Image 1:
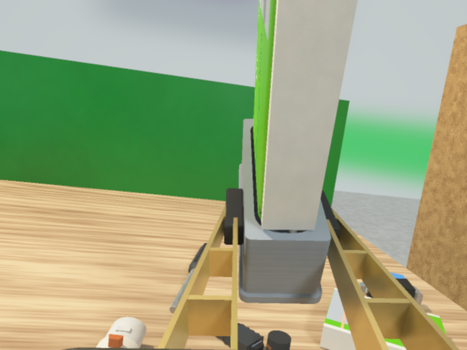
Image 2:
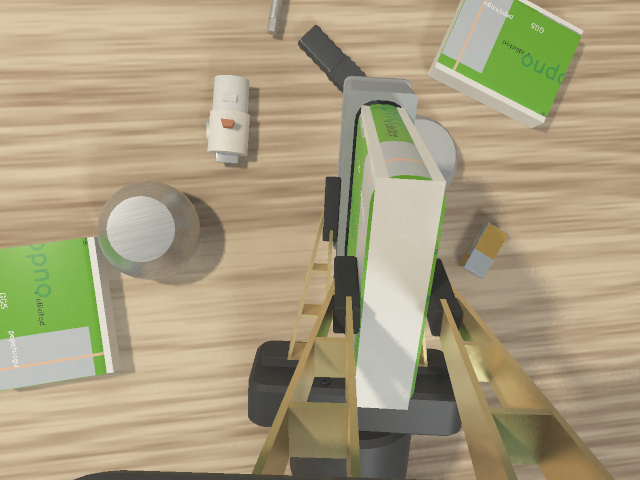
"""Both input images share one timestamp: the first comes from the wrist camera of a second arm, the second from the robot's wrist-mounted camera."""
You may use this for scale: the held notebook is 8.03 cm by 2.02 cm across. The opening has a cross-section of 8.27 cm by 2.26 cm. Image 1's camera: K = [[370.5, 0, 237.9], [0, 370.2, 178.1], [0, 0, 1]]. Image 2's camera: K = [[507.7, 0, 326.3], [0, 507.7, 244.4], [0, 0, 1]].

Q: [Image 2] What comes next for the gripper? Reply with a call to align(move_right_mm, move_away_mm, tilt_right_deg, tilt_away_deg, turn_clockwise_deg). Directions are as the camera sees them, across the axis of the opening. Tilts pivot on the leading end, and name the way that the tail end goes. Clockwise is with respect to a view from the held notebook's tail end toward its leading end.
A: align(-0.1, -0.3, 0, 0, 0)
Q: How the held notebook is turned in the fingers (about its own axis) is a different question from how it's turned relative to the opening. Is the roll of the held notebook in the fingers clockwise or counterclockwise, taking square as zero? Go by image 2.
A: clockwise
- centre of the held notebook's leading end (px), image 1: (278, 164)
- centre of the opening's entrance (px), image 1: (277, 166)
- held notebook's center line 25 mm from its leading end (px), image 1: (283, 112)
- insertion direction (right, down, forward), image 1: [-0.02, 0.81, 0.59]
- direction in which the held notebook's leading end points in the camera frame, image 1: [-0.02, 0.81, 0.59]
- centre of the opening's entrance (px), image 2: (373, 191)
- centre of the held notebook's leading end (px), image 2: (374, 192)
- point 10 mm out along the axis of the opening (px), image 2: (375, 199)
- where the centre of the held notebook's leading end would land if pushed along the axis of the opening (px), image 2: (373, 192)
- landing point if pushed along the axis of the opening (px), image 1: (278, 166)
